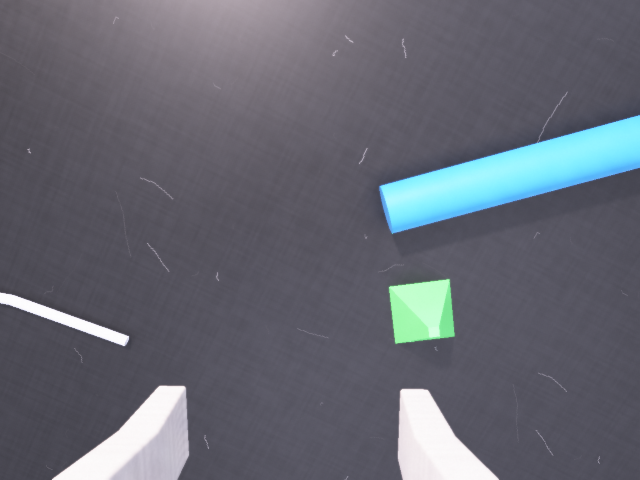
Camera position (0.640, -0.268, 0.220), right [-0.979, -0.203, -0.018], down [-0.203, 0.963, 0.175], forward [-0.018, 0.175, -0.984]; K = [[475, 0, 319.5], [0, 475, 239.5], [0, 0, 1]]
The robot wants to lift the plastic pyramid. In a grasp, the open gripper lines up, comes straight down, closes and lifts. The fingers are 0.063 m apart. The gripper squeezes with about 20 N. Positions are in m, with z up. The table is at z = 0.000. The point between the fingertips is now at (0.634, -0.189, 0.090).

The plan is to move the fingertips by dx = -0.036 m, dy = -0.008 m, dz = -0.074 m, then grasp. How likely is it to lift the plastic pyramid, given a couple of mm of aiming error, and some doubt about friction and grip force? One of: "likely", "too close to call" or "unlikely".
likely

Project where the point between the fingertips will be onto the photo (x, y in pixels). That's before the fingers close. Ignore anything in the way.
(388, 331)

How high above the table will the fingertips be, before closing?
0.017 m
